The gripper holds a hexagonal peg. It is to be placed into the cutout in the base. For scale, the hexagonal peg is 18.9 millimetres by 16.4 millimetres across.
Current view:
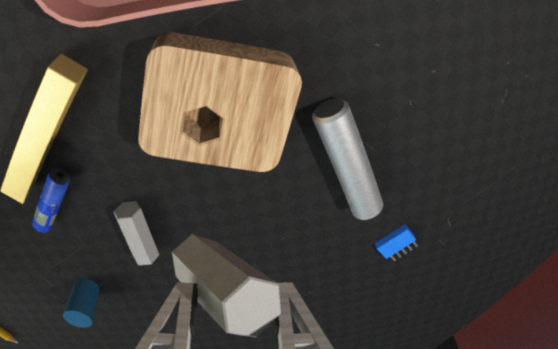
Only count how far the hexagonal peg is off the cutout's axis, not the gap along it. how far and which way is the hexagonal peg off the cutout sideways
1.1 mm right
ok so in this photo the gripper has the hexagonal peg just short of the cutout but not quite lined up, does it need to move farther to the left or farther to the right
farther to the left
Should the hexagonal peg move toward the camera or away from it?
toward
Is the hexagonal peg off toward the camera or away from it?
away
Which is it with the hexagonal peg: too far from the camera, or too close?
Too far from the camera, 7.7 mm.
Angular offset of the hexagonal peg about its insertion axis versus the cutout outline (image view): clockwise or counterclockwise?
counterclockwise
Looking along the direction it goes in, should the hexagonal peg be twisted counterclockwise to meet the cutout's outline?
No.
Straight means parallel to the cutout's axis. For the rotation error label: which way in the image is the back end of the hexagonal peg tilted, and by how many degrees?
Right, 21°
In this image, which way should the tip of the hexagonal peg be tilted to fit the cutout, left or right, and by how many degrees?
Right, 21 degrees
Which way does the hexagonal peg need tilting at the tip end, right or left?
Right
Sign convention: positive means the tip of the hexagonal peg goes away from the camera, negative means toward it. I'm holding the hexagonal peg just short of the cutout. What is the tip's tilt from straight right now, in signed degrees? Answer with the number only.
31
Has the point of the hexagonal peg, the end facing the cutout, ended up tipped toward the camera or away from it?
Away from it
